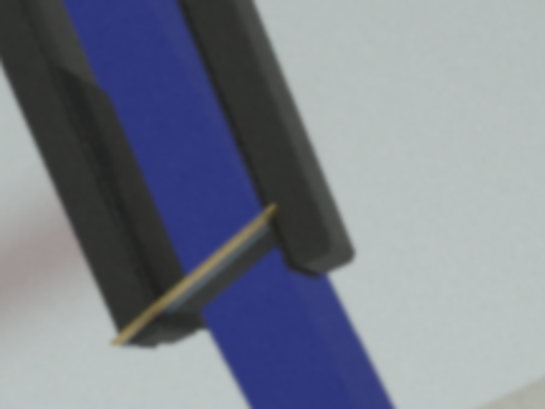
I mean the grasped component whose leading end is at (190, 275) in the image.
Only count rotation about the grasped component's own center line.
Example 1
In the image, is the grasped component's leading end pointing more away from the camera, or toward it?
Toward
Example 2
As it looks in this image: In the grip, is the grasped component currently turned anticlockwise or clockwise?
Anticlockwise
